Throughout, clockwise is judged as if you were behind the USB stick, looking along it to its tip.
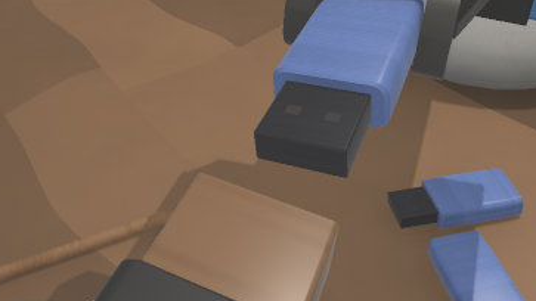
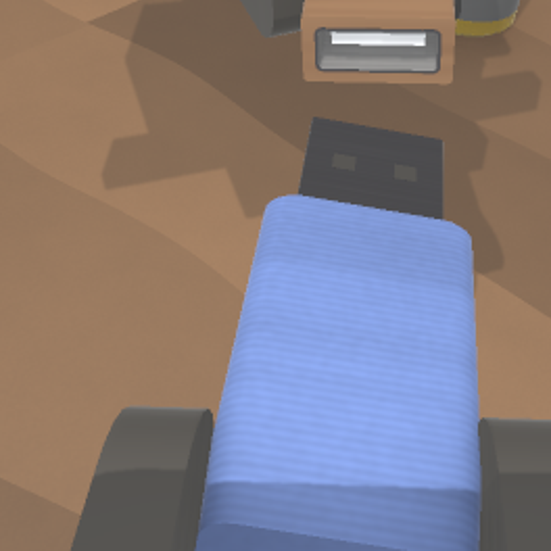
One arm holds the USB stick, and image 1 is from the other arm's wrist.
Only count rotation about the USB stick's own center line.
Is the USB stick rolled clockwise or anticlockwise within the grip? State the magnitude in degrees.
clockwise, 8 degrees
